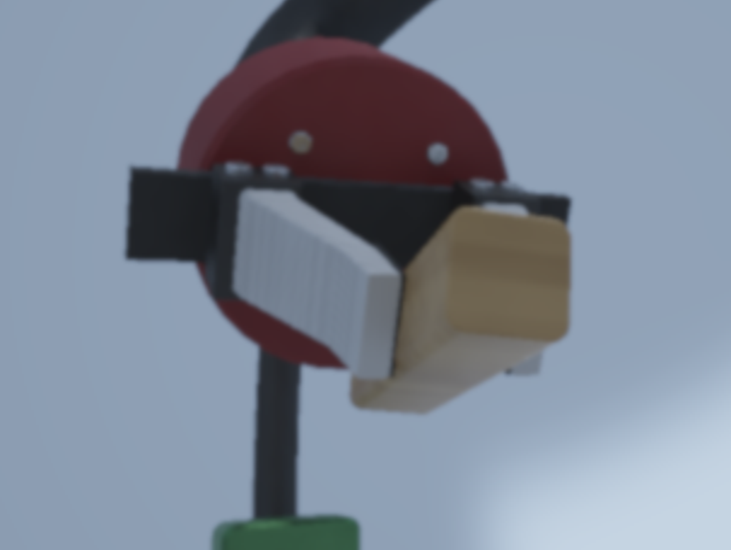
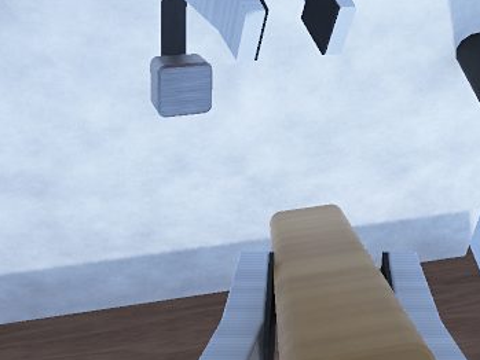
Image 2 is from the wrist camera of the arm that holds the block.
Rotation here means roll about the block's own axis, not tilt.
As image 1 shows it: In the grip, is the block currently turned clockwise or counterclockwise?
clockwise
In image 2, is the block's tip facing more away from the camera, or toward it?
away
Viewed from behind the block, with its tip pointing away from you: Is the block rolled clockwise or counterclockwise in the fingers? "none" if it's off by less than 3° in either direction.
counterclockwise
